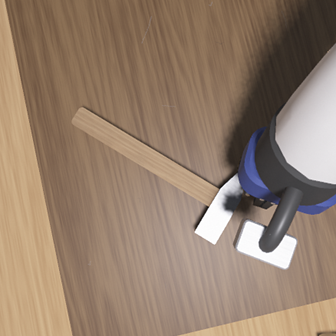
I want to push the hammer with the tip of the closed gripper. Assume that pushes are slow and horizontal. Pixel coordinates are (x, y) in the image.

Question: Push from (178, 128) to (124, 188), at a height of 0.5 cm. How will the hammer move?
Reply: It slides, and turns counterclockwise by about 30° (seen from above).
